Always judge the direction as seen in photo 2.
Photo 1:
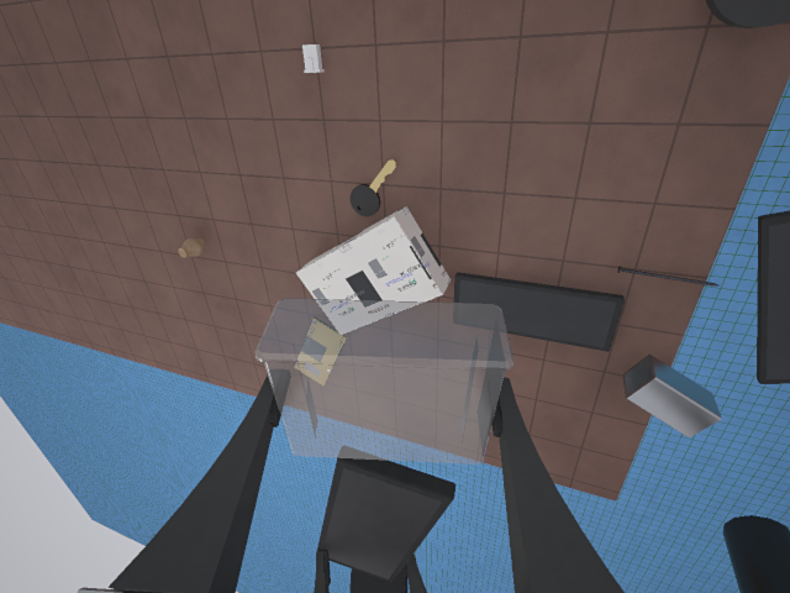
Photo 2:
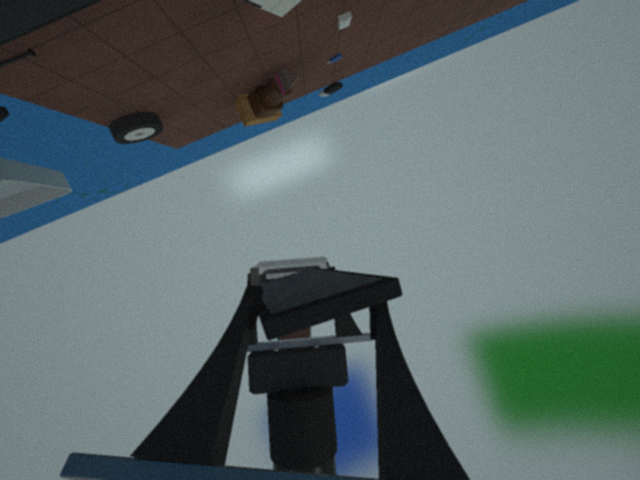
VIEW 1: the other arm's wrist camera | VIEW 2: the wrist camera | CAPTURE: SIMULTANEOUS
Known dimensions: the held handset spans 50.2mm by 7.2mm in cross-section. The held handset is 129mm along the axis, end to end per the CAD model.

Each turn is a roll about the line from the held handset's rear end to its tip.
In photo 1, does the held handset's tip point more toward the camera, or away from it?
toward
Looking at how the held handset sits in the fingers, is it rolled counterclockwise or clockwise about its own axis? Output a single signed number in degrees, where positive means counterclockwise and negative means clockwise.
18
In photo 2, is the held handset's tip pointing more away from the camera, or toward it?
away
